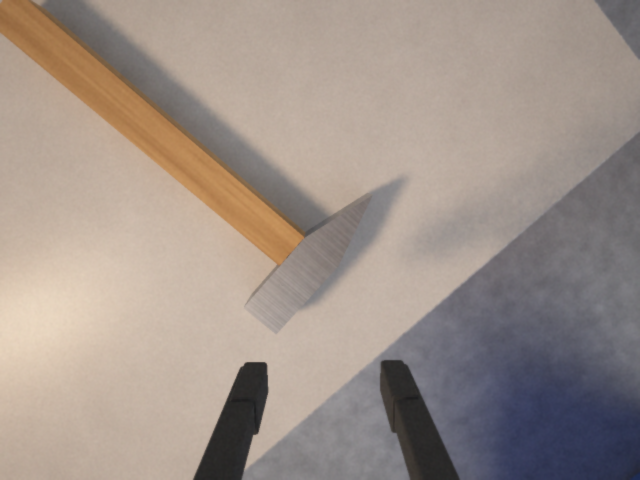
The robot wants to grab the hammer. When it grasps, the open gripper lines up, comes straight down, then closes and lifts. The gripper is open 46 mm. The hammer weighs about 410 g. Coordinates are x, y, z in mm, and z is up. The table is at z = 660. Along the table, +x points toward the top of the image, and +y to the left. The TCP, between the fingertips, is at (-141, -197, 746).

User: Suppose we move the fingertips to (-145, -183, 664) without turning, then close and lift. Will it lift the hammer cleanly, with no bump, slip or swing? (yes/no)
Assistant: no
